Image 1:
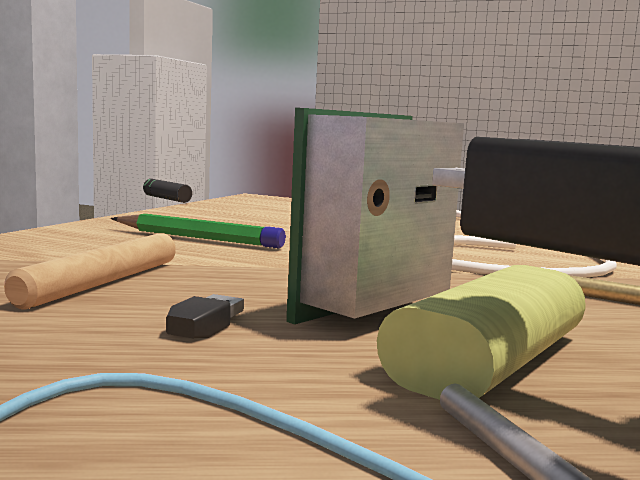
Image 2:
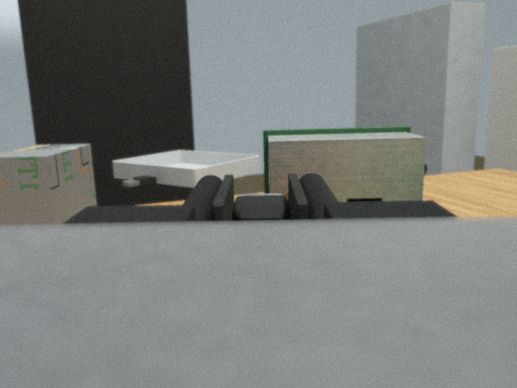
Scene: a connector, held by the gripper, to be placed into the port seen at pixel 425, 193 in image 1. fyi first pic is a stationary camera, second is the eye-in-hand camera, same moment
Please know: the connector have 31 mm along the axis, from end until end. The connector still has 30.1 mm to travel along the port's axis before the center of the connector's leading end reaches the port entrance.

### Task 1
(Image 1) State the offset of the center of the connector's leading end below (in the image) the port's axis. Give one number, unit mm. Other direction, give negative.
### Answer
-5.9
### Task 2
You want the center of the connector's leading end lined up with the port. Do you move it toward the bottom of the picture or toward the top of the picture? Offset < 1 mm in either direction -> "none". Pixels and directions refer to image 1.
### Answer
down
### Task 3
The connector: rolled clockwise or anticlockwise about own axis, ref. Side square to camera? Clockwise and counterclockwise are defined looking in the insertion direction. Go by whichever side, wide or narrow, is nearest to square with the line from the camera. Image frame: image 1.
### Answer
anticlockwise
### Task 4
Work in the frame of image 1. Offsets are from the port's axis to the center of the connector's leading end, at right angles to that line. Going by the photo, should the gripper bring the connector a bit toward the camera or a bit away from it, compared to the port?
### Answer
A bit away from the camera, 38.5 mm.
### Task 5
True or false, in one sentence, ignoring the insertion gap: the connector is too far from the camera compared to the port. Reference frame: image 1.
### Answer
False, it is not too far from the camera.
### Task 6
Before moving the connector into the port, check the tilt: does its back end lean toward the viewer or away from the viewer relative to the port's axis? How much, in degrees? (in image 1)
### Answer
0°
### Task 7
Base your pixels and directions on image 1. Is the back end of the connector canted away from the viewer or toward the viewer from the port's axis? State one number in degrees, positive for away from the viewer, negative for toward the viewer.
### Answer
0
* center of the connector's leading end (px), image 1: (444, 176)
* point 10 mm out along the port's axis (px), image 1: (451, 197)
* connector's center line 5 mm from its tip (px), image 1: (460, 178)
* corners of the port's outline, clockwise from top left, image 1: (415, 187), (436, 185), (435, 200), (414, 202)
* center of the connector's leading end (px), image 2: (261, 200)
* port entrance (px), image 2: (364, 205)
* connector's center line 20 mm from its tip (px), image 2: (261, 218)
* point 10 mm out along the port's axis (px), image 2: (370, 212)
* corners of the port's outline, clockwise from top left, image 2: (347, 199), (381, 198), (381, 211), (347, 212)
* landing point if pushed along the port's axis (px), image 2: (261, 182)
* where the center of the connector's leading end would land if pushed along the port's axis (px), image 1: (357, 167)
